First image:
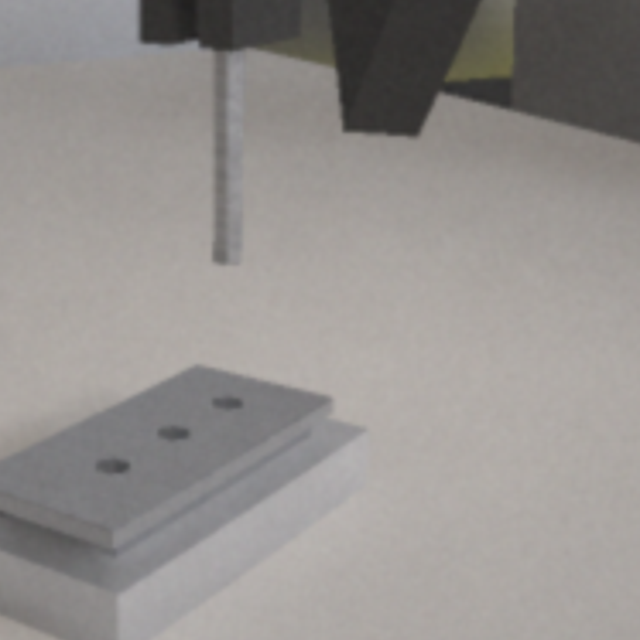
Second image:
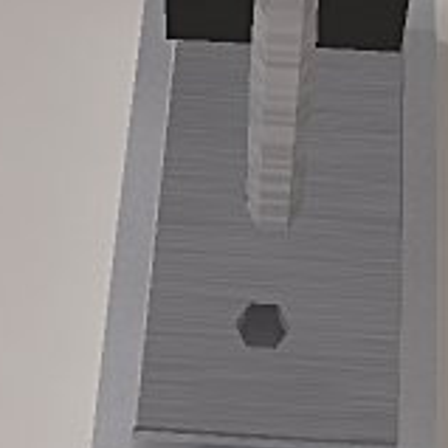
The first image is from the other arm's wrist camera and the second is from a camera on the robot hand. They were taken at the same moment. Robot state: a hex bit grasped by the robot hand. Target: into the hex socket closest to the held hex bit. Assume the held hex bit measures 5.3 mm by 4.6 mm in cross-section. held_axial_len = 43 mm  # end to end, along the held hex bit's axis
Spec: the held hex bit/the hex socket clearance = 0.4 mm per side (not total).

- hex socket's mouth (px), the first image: x=227, y=403
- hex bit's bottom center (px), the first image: x=227, y=262
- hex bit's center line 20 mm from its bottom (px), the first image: x=228, y=141
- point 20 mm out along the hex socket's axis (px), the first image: x=230, y=289
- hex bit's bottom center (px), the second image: x=274, y=210
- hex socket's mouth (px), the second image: x=262, y=325
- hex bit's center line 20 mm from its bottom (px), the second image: x=281, y=90
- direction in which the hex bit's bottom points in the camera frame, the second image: [0.00, 0.50, 0.87]
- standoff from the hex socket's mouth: 24.6 mm
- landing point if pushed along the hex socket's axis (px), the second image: x=266, y=322
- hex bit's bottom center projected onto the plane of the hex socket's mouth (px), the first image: x=224, y=403
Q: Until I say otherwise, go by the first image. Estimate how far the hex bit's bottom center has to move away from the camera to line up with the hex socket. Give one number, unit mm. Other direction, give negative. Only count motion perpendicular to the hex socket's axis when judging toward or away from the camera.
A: 0.2
